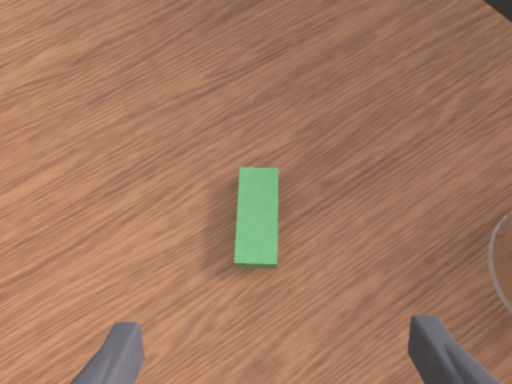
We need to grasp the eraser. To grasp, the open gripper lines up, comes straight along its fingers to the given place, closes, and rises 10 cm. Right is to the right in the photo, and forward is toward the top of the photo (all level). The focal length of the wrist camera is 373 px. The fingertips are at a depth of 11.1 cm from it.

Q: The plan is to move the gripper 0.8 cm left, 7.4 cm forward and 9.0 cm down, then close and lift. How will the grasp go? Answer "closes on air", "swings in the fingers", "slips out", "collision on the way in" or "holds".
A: holds
